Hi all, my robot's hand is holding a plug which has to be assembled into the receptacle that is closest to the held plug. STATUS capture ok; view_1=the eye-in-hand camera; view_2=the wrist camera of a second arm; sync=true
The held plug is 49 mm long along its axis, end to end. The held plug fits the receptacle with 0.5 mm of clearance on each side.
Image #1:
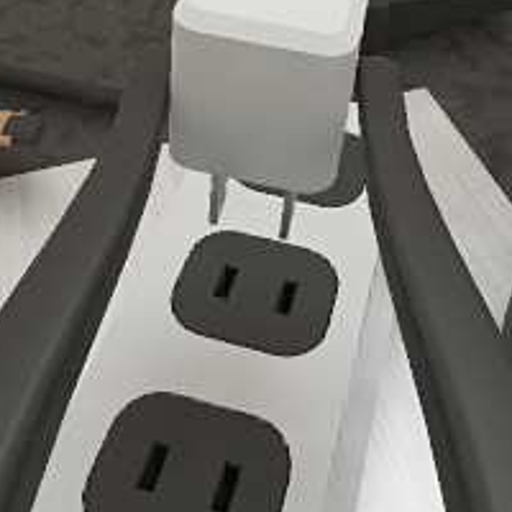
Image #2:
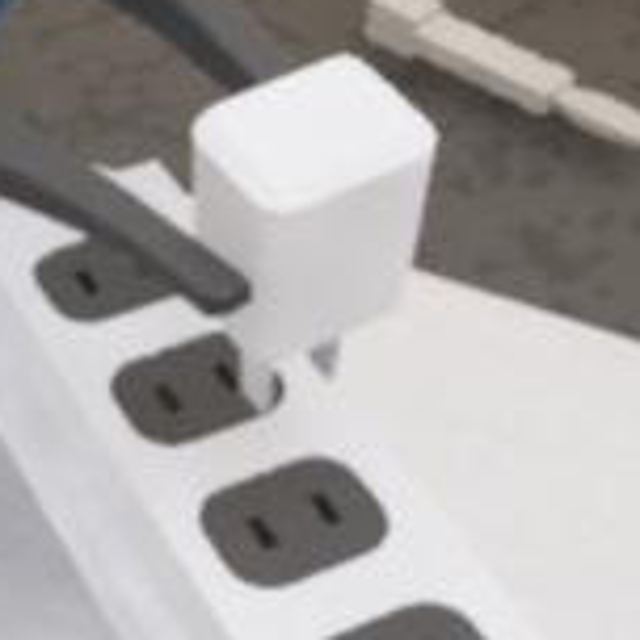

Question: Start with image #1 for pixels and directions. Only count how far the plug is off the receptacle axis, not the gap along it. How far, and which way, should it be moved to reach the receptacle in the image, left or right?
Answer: 2 mm right
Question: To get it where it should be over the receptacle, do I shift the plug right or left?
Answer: right
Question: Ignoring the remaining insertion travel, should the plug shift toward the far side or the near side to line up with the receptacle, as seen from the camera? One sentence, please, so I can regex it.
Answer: It should shift toward the far side.
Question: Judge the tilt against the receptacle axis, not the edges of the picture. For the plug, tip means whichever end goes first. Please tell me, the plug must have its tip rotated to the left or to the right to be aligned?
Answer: To the right.
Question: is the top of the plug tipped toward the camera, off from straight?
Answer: no
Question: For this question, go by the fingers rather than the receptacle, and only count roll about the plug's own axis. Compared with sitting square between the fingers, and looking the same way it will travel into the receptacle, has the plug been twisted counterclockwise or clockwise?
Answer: clockwise
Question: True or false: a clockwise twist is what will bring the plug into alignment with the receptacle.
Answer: True
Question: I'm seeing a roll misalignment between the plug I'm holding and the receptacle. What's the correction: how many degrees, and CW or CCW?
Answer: 4° CW
